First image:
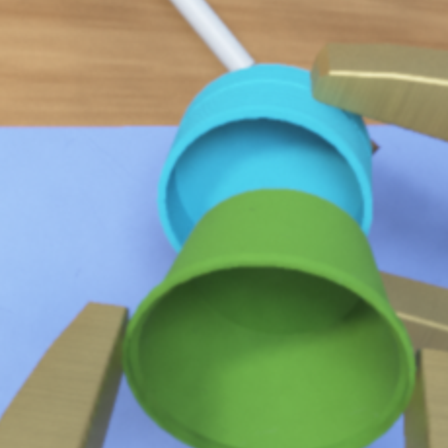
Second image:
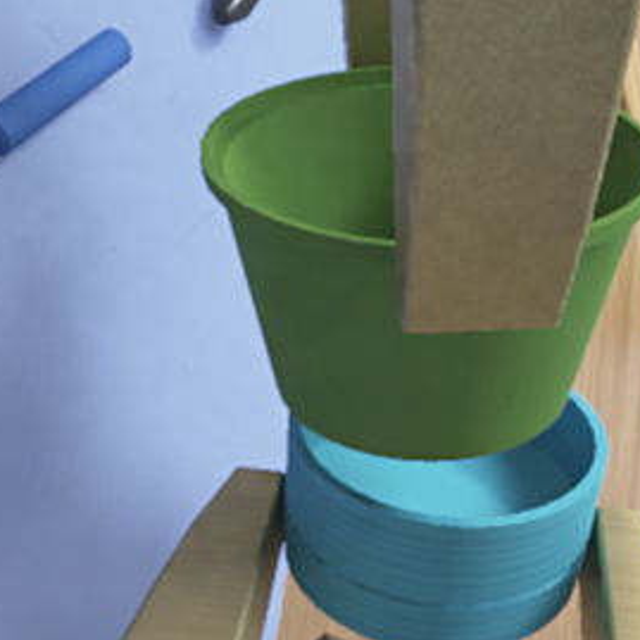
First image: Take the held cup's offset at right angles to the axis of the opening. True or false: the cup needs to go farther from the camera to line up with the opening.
False

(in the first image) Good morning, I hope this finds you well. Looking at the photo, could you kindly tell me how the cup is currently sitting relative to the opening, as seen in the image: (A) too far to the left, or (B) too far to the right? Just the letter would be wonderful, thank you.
B

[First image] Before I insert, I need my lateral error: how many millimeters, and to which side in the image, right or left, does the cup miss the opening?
5 mm, right

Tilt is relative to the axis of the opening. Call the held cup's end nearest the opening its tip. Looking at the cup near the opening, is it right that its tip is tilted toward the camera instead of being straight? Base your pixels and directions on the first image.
Yes

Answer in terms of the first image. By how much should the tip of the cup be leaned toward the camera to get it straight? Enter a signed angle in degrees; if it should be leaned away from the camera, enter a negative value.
-4°

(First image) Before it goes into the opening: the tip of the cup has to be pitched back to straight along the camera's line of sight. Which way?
Away from the lens
